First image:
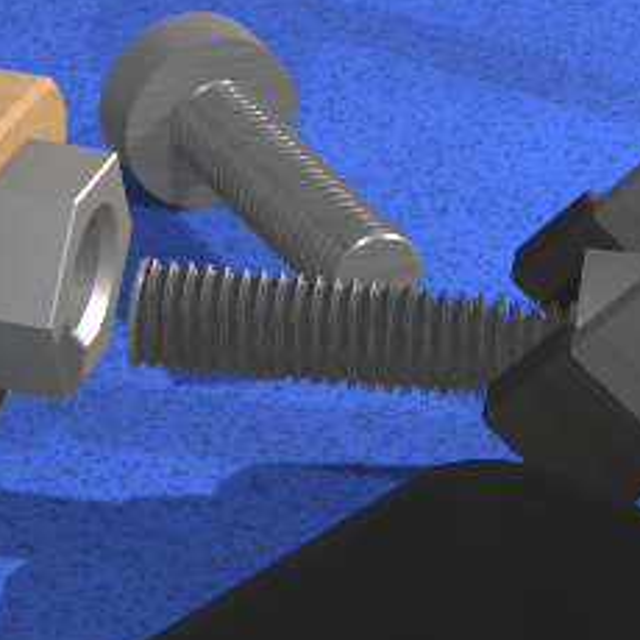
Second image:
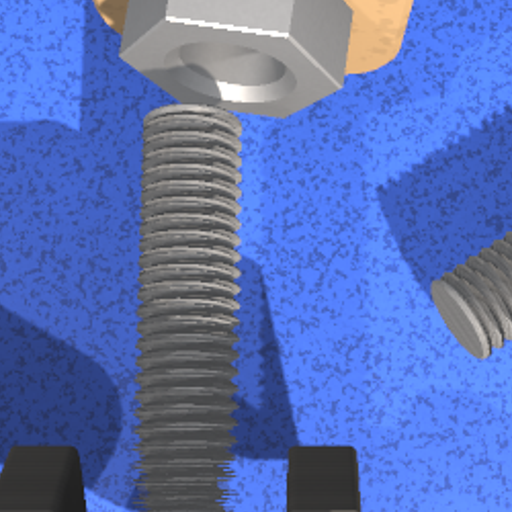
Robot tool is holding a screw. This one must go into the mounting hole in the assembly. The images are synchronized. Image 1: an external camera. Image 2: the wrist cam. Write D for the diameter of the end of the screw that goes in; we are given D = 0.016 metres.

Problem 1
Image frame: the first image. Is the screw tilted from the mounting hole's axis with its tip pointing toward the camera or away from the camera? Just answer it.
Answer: toward
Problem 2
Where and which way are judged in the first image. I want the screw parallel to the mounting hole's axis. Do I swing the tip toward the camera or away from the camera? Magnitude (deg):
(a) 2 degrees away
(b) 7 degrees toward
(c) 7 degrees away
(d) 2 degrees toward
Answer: c
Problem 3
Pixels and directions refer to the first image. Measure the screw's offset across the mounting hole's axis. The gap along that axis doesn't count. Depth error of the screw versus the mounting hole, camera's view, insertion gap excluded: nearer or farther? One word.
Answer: nearer
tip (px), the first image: [135, 311]
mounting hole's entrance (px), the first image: [93, 276]
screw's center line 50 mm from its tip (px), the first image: [491, 348]
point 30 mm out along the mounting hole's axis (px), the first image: [298, 311]
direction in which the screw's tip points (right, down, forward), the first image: [-0.99, -0.10, 0.04]
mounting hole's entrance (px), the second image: [230, 74]
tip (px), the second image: [192, 121]
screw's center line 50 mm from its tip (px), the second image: [185, 440]
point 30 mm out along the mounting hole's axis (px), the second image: [201, 257]
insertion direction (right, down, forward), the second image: [0.13, -0.97, 0.19]
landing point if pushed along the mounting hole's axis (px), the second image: [200, 74]
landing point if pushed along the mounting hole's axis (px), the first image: [81, 302]
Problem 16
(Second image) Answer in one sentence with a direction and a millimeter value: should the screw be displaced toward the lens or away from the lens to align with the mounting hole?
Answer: It should be displaced 2.4 mm toward the lens.
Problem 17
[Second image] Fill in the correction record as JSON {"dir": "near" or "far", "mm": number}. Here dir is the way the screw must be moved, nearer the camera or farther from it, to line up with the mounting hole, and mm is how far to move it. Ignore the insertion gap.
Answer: {"dir": "near", "mm": 2.4}
